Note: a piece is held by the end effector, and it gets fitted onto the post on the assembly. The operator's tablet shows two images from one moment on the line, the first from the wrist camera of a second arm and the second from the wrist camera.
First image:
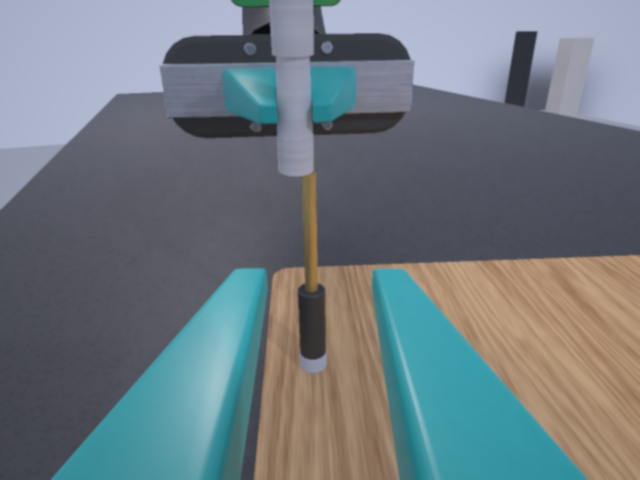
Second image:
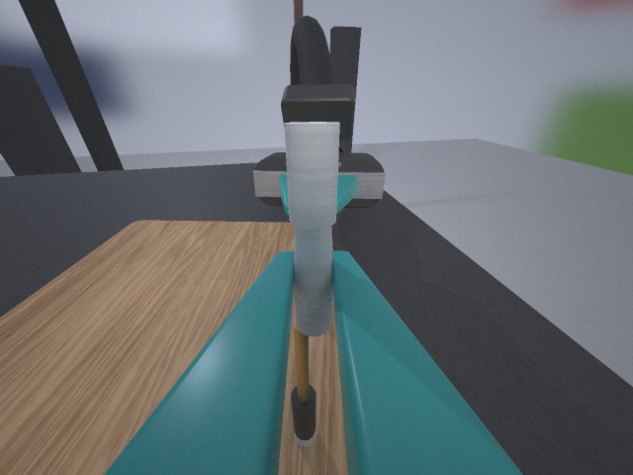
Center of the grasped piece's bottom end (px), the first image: (296, 170)
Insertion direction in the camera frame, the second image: [0.00, 0.86, 0.52]
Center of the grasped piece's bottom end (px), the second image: (313, 322)

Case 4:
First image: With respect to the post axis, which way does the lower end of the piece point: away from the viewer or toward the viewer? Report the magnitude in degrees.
Away, 5°

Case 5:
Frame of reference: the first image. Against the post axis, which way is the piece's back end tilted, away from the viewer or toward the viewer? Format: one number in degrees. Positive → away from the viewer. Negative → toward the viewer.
-5
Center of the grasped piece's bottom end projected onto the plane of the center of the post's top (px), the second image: (313, 323)
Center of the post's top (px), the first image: (308, 171)
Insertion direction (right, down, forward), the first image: [0.01, 0.91, 0.42]

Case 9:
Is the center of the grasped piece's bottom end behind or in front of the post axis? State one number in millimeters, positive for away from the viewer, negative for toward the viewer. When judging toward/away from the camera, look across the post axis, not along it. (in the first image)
-0.4
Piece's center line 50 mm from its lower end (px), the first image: (291, 10)
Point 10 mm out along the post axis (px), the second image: (299, 303)
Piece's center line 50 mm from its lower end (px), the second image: (312, 175)
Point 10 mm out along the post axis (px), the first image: (307, 143)
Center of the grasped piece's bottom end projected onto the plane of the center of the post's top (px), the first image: (296, 172)
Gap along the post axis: 0.7 mm
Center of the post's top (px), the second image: (300, 324)

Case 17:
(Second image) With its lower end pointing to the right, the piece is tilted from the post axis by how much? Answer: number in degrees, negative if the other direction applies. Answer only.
0

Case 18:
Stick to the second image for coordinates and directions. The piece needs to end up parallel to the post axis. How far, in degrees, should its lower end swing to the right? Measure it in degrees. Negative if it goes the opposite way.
0
